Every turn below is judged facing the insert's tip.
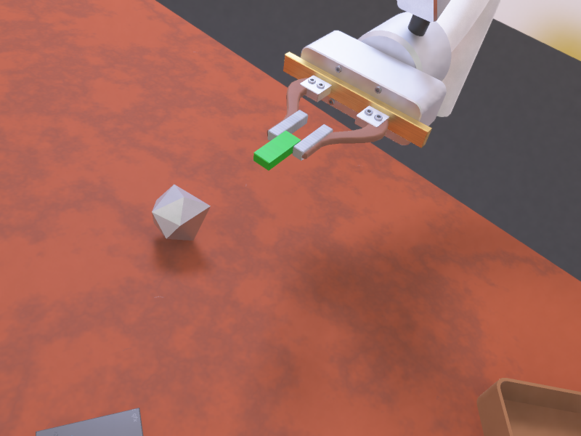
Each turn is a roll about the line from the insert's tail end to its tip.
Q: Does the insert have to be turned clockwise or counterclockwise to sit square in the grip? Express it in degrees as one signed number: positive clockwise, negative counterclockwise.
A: 0
